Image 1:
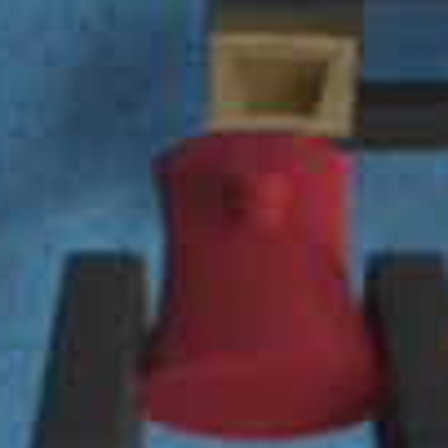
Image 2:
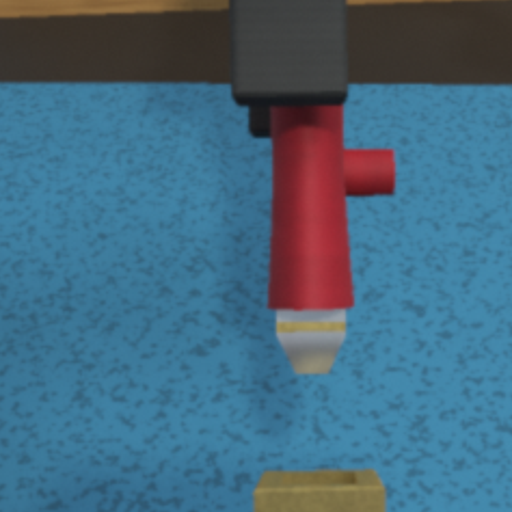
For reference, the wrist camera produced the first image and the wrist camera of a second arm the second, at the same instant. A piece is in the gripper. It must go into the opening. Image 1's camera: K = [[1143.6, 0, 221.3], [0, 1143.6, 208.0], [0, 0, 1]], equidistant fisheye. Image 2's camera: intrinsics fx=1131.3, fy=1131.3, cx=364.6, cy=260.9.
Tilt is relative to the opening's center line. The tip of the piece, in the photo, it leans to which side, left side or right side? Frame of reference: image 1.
left

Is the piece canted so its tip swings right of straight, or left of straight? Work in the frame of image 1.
Left

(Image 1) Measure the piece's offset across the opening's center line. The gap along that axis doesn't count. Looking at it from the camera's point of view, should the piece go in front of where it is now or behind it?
front

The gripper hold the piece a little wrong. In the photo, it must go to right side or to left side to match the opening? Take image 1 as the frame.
Right side
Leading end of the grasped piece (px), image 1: x=249, y=136
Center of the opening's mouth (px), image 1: x=280, y=87
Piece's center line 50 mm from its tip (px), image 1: x=259, y=371
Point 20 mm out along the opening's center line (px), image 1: x=275, y=153
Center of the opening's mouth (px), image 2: x=319, y=478
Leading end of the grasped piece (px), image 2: x=312, y=371
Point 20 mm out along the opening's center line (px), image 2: x=317, y=328
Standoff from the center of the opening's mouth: 14.2 mm
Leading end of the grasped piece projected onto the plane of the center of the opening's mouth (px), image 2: x=313, y=475
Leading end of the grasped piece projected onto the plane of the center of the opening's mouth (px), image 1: x=254, y=90
